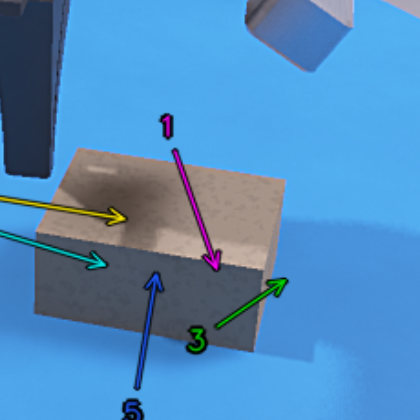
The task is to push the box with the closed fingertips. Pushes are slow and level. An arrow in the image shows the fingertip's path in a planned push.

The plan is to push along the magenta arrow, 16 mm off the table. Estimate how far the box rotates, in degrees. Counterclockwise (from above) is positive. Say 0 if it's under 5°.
-28
